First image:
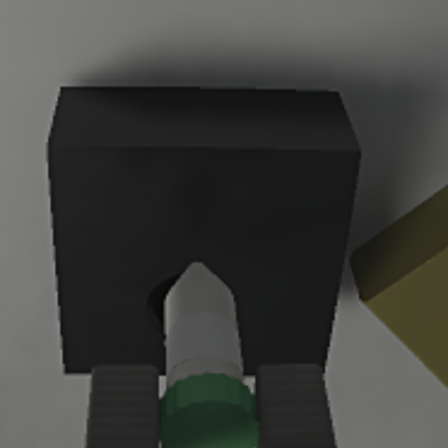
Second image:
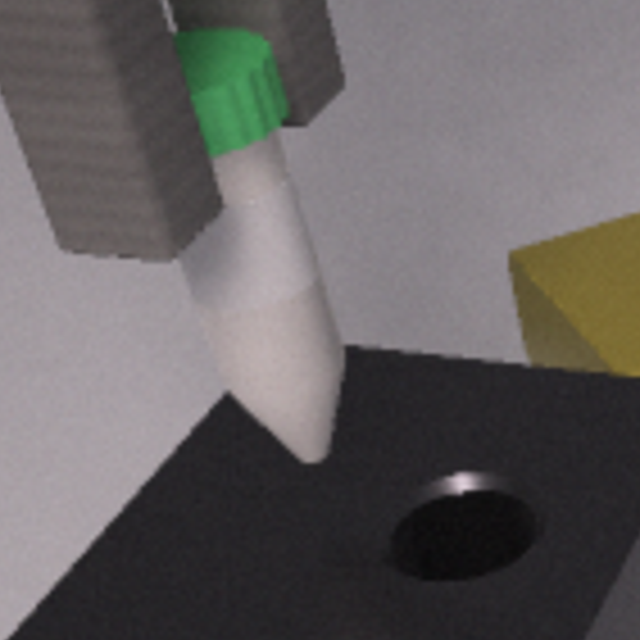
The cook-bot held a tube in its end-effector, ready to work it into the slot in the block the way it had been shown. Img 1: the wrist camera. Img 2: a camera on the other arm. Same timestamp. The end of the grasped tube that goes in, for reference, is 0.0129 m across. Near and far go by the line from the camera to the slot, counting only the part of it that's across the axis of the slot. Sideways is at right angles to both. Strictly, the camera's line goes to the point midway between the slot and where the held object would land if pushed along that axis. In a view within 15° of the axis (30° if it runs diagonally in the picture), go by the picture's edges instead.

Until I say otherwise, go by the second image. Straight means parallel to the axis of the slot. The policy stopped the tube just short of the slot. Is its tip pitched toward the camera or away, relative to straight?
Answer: Its tip is pitched toward the camera.

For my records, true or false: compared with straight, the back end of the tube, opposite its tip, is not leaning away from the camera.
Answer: False

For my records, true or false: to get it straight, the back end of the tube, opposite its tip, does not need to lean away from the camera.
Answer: True

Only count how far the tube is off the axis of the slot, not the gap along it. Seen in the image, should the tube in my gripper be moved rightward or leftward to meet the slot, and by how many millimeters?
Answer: Rightward, 13.3 mm

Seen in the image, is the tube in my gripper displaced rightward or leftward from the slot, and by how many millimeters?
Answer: Leftward, 13.3 mm

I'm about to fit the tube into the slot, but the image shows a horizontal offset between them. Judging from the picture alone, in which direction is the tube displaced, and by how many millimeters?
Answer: Left, 13.3 mm.

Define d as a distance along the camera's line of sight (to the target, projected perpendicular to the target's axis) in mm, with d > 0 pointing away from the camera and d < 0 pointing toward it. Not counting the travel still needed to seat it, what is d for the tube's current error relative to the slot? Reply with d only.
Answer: 9.4
